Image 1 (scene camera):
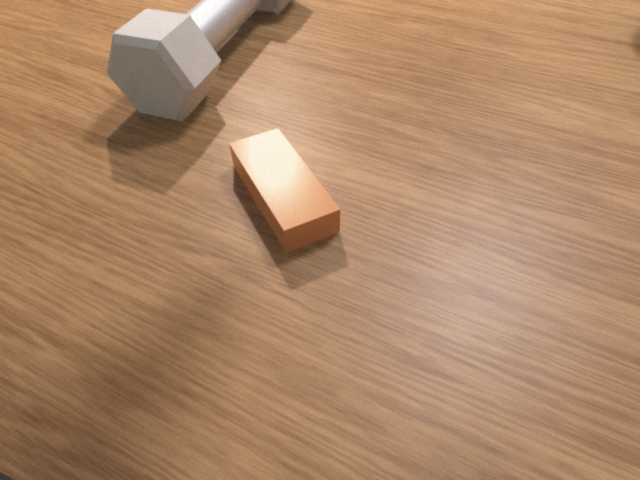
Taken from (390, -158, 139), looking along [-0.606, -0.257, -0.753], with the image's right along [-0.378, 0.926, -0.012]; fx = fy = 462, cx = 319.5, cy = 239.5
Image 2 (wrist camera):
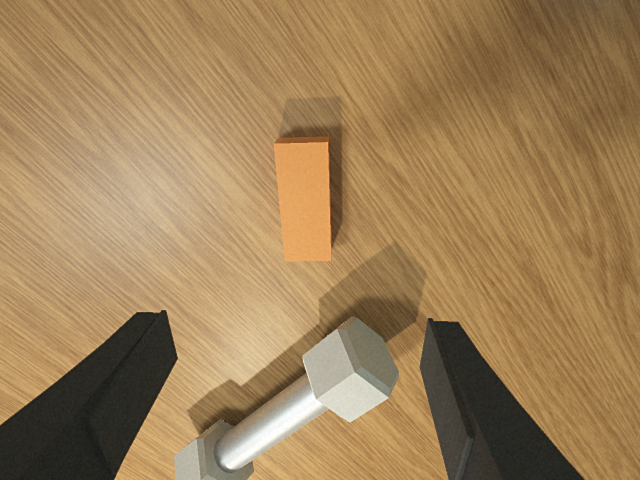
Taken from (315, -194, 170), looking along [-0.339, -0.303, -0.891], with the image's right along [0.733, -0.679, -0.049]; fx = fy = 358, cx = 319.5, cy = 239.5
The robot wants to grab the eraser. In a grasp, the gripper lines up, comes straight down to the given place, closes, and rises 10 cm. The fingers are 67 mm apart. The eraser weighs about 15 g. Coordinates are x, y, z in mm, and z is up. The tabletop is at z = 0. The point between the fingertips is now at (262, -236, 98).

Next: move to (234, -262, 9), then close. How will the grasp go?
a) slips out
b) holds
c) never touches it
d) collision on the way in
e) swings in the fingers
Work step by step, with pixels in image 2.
Open fingertips: (248, 276) and (372, 279)
Their height above the table: 9 mm
Way in: clear.
Between the pads: nothing. They close 4 mm to the side of it.
Answer: c

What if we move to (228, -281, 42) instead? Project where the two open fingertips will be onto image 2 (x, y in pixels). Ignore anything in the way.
(253, 344) and (393, 349)

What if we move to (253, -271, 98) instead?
(246, 414) and (467, 424)
